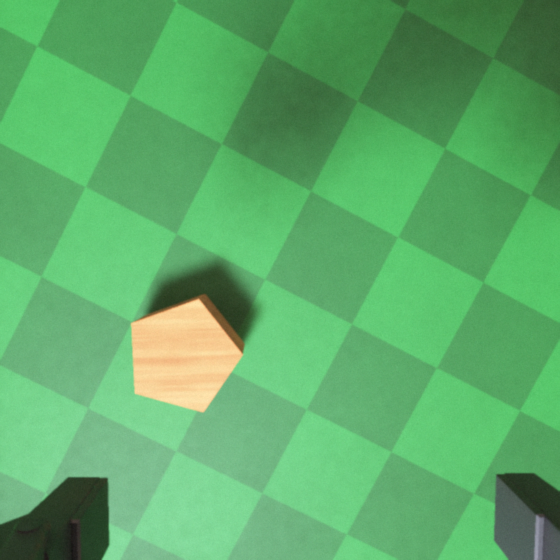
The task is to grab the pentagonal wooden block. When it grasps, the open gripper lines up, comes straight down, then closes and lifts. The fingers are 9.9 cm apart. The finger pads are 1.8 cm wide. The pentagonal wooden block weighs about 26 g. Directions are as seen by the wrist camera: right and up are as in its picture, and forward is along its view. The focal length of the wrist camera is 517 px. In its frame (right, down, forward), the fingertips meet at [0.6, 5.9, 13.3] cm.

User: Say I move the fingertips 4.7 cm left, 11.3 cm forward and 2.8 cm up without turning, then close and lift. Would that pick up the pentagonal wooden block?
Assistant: Yes

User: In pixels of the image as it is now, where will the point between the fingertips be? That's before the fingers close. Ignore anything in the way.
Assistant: [194, 344]

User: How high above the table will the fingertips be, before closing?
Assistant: 1.2 cm

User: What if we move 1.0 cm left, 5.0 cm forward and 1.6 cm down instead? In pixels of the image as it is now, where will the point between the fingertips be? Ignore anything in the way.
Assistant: [267, 491]

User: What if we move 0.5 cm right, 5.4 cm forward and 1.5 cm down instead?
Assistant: [311, 484]

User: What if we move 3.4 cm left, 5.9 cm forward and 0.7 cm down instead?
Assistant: [204, 457]

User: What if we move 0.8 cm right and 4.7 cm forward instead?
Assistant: [319, 449]

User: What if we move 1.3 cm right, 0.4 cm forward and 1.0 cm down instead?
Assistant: [351, 540]
